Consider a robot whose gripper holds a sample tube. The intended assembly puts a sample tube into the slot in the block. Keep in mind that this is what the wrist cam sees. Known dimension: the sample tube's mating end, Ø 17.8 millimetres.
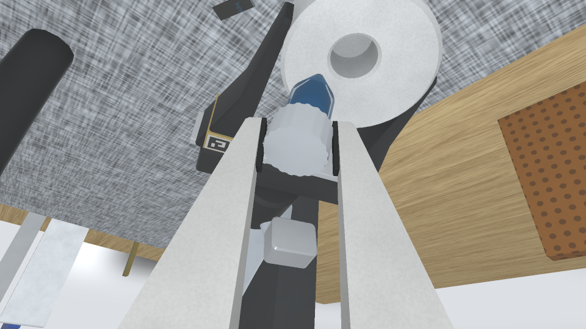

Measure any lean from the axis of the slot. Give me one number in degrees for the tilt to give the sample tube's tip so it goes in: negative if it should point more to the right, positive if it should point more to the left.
+9.8°

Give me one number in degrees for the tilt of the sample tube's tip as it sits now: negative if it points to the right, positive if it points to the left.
-9.8°

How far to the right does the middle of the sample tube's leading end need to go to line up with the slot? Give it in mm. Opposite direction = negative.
15.9

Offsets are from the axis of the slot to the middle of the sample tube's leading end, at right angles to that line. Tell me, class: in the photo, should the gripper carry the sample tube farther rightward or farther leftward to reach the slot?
It should carry it farther rightward.

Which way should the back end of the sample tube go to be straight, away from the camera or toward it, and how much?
Away from the camera, 2.8 degrees.

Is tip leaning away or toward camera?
away

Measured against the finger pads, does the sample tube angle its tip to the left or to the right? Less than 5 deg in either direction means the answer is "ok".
right

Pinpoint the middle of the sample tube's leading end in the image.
(318, 78)

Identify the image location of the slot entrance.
(354, 59)

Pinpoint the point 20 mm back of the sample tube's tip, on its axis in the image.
(310, 105)

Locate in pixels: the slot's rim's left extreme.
(330, 62)

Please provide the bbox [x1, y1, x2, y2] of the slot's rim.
[330, 36, 378, 80]

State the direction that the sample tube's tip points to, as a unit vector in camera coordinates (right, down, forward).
[0.21, -0.70, 0.68]

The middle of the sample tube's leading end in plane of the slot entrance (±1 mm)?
no

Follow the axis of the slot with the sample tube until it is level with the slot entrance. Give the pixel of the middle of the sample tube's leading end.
(318, 64)

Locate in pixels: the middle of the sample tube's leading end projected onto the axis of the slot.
(356, 73)
